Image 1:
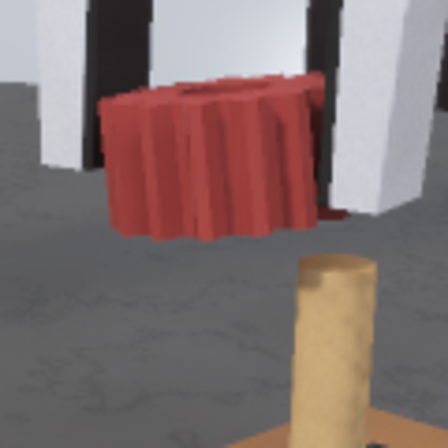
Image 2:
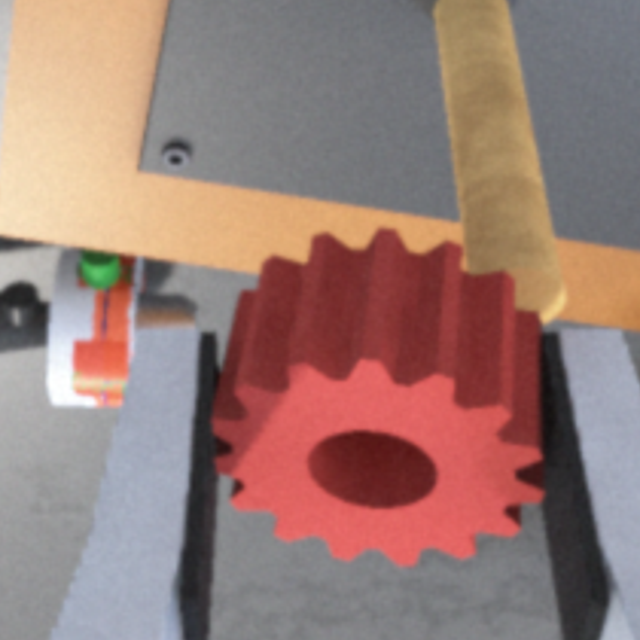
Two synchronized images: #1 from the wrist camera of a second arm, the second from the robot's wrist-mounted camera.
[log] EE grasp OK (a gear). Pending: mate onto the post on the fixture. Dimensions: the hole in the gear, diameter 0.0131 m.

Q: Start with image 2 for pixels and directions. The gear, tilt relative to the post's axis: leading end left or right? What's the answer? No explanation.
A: Right

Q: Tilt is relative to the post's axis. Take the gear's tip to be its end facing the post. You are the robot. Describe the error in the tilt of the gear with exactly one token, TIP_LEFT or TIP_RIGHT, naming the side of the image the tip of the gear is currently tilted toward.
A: TIP_RIGHT

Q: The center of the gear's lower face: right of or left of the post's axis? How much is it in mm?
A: Left, 15 mm

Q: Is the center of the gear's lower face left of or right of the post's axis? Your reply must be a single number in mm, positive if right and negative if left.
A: -15
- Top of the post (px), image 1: (337, 263)
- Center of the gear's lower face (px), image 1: (236, 216)
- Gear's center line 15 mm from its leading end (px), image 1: (227, 105)
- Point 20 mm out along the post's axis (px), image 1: (345, 113)
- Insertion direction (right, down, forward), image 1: [-0.04, 0.97, 0.25]
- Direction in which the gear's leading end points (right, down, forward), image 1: [0.09, 0.98, 0.19]
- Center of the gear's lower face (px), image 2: (387, 338)
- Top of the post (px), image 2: (518, 300)
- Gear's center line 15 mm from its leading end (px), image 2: (374, 452)
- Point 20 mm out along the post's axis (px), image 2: (543, 451)
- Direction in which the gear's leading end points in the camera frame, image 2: [0.14, -0.64, 0.75]
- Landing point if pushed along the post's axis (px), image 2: (385, 306)
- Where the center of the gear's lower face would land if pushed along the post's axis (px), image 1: (235, 248)

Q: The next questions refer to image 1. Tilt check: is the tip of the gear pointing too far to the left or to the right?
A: right

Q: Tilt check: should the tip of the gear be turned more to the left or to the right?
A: left
